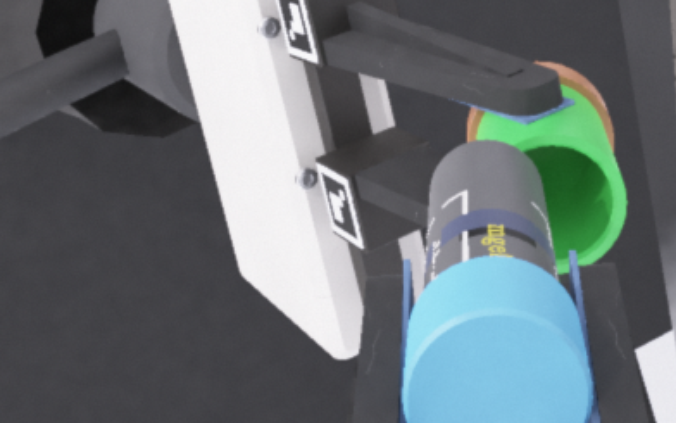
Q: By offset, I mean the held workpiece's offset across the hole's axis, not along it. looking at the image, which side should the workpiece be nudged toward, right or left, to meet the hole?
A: right
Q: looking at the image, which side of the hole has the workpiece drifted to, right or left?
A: left
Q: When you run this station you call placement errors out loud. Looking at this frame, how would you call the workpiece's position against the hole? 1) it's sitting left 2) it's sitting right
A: 1
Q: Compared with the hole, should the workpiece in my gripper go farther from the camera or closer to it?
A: It should go farther from the camera.
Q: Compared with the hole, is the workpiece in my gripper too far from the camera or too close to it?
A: It's too close to the camera.
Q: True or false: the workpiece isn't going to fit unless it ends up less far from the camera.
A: False
